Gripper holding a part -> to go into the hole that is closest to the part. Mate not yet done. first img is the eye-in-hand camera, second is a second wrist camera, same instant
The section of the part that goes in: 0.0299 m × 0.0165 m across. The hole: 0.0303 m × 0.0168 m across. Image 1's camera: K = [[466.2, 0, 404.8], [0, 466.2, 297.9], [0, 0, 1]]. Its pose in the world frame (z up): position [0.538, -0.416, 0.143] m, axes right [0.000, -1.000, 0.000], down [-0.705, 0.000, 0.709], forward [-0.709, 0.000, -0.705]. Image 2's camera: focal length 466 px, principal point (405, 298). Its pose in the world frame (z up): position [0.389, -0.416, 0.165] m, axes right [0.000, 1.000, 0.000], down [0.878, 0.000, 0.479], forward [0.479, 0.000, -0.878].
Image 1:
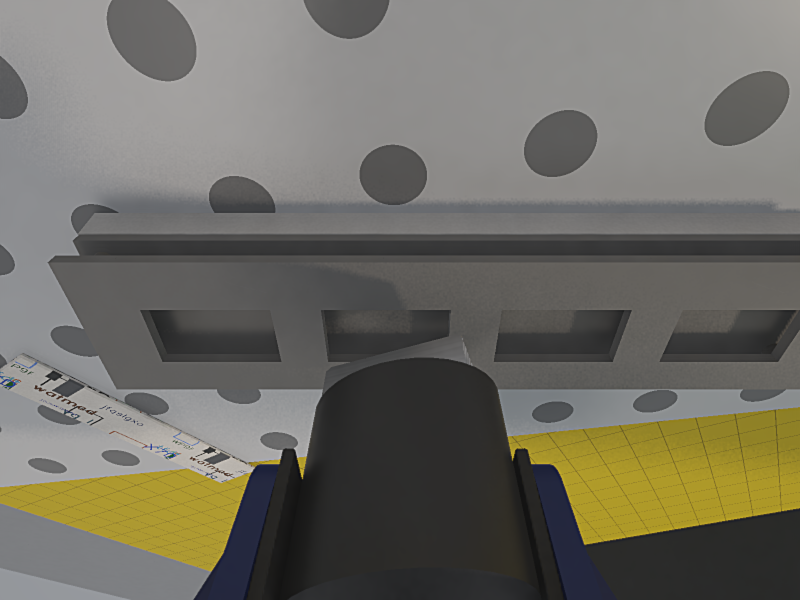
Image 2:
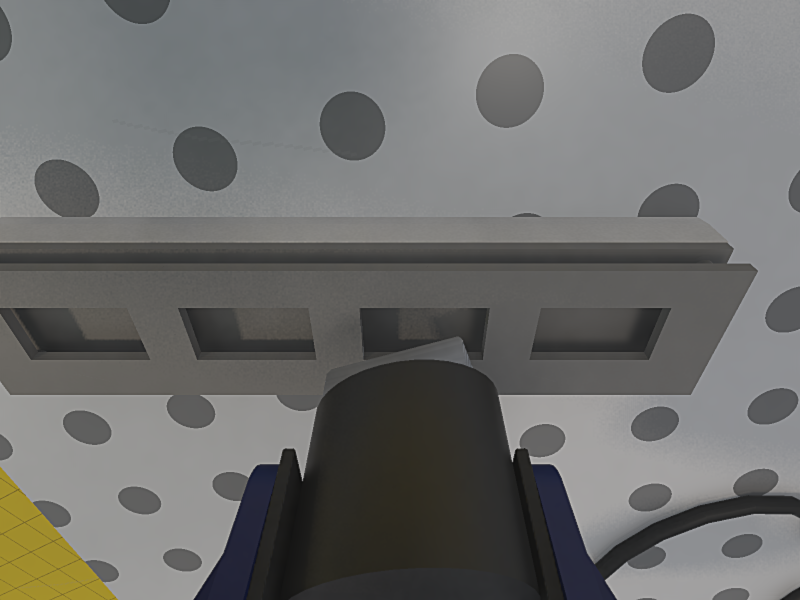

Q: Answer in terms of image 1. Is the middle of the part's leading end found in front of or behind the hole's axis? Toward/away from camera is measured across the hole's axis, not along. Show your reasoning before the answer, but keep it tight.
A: Image 1: tip at (405, 375), hole at (386, 337)
Image 2: tip at (405, 377), hole at (423, 335)
Let g be the gap along the axis, d the offset away from image 1's camera, and s the offset to the right in image 1
s ≈ 4.4 mm
In image 1 it looks 8.2 mm out along the axis: 0.67 g + 0.75 d - 0.02 s = 8.2
In image 2 it looks 9.2 mm out along the axis: 0.66 g - 0.75 d - 0.07 s = 9.2
Solving: g = 13.4 mm, d = -0.9 mm
Answer: in front

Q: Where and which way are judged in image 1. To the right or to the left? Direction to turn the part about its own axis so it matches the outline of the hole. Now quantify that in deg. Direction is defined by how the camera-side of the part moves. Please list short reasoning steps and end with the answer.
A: Across its tip, its midline runs from (345, 390) to (467, 360)
Matched to the hole, that would run from (340, 375) to (469, 375)
So it's rolled about 20° to the left
Answer: right, 20°

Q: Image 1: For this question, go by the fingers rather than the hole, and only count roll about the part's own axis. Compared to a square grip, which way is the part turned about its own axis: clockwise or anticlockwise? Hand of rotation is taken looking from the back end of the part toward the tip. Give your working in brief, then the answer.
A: Across its tip, its midline runs from (345, 390) to (467, 360)
Square in the fingers, that would run from (340, 375) to (469, 375)
So it's rolled about 20° anticlockwise
Answer: anticlockwise

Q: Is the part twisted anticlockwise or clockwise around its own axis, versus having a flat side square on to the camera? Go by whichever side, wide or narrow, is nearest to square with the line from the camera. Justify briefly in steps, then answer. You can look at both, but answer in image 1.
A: Across its tip, its midline runs from (345, 390) to (467, 360)
Square to the camera, that would run from (340, 375) to (469, 375)
So it's rolled about 20° anticlockwise
Answer: anticlockwise
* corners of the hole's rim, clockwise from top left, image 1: (320, 310), (451, 310), (447, 362), (328, 362)
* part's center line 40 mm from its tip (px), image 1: (405, 570)
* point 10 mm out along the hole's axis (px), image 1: (385, 366)
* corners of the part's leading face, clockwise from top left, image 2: (331, 369), (458, 336), (477, 385), (359, 413)
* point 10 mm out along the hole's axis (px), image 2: (425, 364)
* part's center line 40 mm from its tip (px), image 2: (405, 571)
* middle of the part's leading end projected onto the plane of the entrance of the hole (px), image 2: (405, 337)
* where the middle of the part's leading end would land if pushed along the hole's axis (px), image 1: (405, 335)
